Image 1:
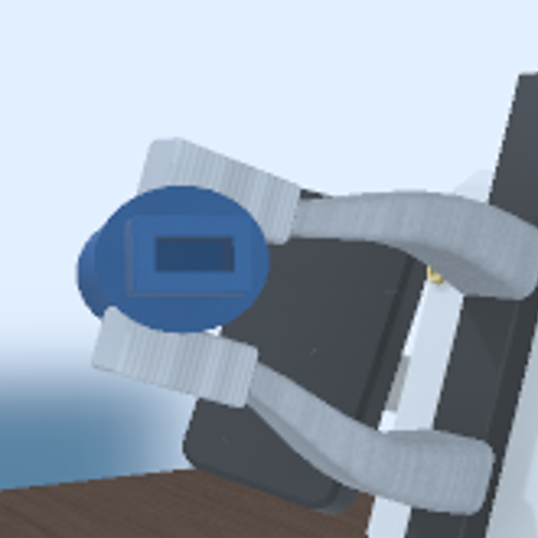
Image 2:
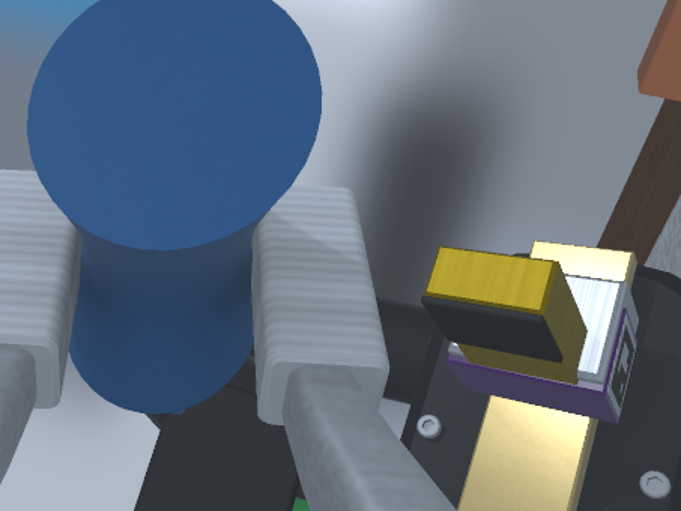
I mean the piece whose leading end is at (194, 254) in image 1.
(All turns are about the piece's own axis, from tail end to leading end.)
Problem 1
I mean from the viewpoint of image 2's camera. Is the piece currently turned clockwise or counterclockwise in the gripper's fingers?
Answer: Clockwise

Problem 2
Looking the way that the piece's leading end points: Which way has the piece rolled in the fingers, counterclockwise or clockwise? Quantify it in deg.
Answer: Clockwise, 16°

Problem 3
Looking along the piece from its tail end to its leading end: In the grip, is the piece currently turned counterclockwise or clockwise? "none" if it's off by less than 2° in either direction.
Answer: Clockwise

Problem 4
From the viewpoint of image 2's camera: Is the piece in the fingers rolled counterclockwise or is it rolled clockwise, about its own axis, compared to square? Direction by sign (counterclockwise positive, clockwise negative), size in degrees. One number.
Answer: -16
